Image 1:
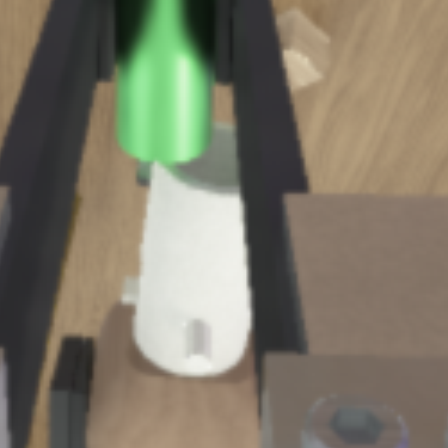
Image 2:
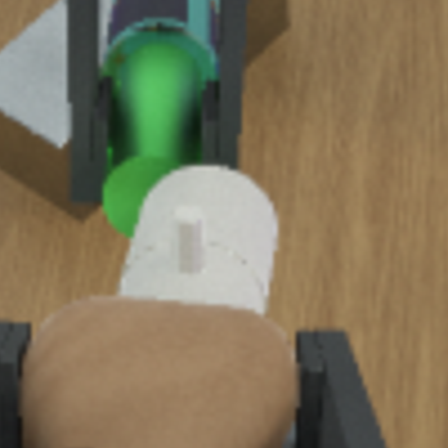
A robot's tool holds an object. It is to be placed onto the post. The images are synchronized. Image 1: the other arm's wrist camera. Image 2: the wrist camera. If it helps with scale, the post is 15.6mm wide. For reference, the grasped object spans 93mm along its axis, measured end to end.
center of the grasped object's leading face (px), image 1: [219, 156]
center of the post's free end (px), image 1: [164, 134]
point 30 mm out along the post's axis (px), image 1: [163, 280]
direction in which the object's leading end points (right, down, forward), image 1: [0.12, -0.90, -0.43]
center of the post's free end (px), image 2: [151, 200]
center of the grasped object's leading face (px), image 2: [208, 226]
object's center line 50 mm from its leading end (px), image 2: [163, 425]
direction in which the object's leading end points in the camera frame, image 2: [0.14, -0.62, 0.77]
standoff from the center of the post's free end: 4.9 mm
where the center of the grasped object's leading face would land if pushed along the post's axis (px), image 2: [208, 210]
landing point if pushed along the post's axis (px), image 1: [220, 130]

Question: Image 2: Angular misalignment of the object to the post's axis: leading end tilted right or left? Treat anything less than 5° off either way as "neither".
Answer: right

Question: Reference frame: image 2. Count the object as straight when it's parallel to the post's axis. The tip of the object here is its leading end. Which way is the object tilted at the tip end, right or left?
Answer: Right

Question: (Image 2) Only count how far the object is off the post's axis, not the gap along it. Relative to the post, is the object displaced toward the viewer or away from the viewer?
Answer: Away from the viewer

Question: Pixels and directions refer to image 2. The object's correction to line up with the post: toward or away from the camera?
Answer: Toward

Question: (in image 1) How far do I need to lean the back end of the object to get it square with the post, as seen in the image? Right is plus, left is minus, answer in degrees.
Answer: 6°
